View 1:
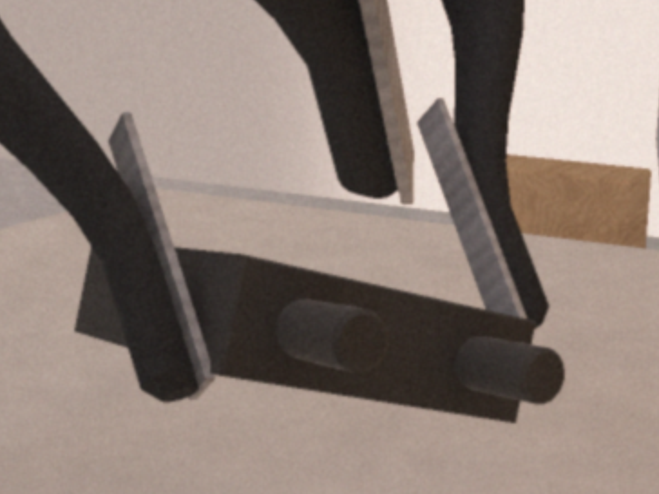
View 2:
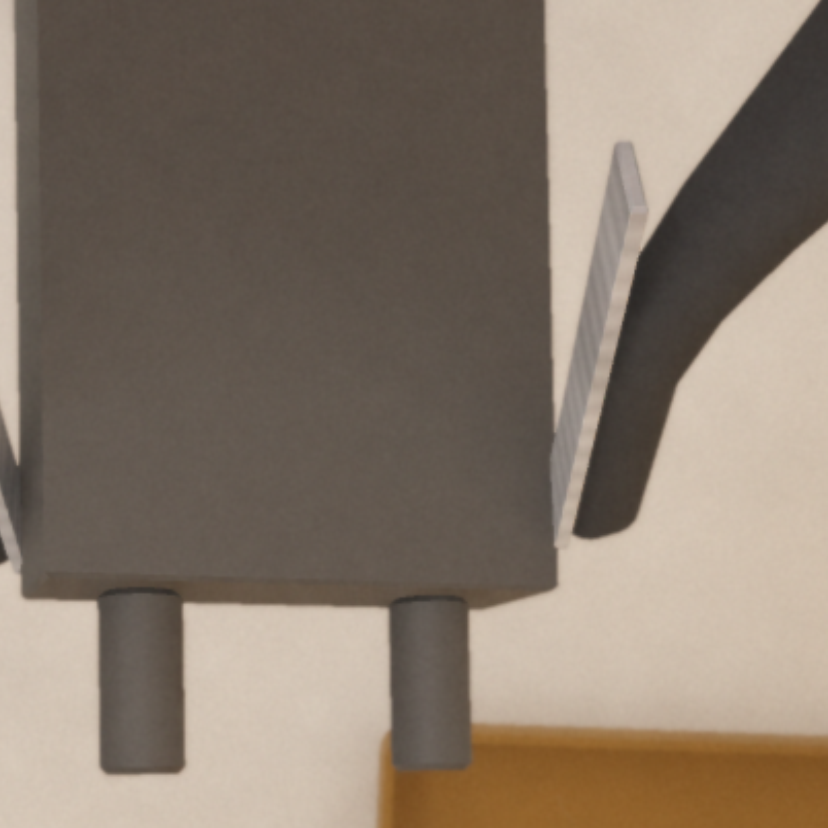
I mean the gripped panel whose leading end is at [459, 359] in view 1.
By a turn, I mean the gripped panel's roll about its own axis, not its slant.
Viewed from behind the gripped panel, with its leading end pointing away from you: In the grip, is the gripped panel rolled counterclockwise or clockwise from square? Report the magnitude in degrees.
Counterclockwise, 18°
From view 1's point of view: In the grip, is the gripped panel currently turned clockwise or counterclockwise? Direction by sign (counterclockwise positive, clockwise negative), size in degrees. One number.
-18
